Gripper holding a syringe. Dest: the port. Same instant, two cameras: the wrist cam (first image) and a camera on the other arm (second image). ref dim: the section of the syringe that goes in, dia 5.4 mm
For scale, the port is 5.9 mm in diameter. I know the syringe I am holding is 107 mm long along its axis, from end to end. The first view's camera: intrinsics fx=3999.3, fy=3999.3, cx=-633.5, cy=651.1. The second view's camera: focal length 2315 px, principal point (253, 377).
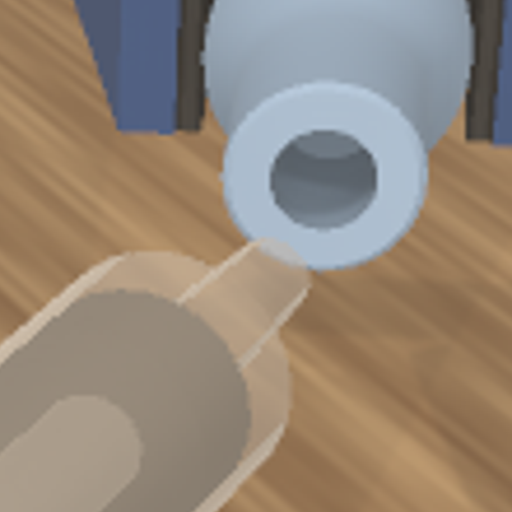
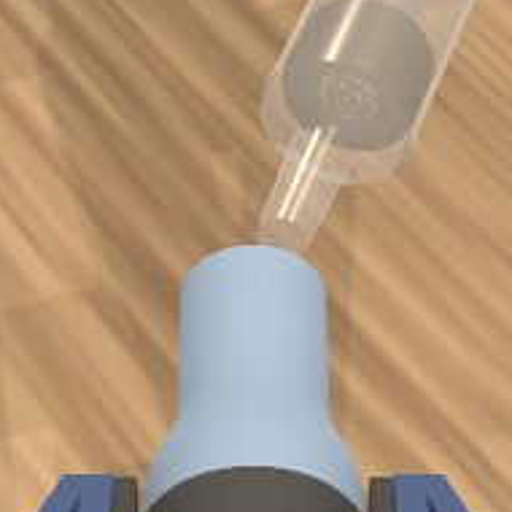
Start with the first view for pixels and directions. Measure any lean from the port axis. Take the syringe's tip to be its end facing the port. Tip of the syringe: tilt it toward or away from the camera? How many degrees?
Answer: Away, 2°
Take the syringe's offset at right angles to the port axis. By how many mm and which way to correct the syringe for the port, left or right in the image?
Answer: 2.2 mm right
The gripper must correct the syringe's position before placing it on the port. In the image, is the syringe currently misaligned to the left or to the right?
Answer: To the left
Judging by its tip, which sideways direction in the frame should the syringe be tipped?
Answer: Left
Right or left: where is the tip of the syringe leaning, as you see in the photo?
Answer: right
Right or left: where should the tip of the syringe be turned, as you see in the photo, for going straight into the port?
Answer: left
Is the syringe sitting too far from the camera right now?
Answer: Yes
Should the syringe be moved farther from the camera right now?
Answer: No
